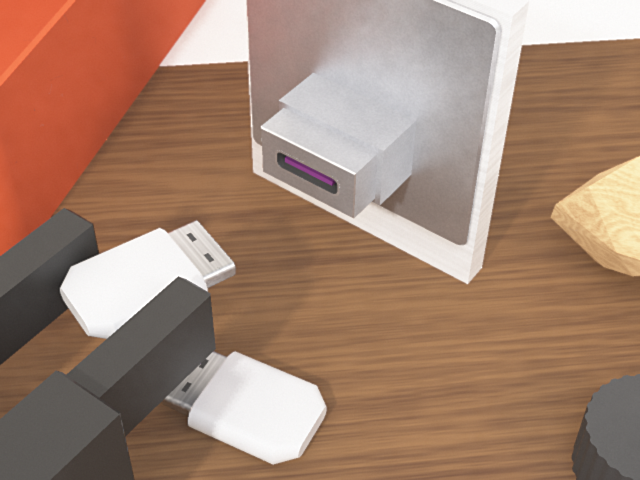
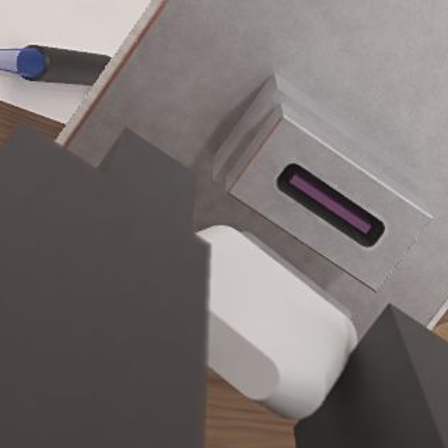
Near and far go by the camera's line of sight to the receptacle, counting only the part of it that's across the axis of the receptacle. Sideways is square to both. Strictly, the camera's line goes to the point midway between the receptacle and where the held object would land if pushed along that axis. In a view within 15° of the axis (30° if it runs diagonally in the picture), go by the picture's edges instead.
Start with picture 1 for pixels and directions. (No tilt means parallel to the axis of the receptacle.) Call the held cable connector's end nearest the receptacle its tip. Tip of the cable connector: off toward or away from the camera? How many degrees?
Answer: Toward, 10°

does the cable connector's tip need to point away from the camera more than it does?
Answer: yes

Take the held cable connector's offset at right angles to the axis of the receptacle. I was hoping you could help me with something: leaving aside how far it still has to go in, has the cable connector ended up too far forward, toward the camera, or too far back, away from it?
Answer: back

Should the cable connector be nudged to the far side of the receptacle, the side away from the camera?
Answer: No

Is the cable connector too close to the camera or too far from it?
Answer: Too far

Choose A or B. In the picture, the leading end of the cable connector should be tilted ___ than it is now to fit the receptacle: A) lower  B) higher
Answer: B

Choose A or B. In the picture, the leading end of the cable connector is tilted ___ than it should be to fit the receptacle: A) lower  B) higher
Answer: A
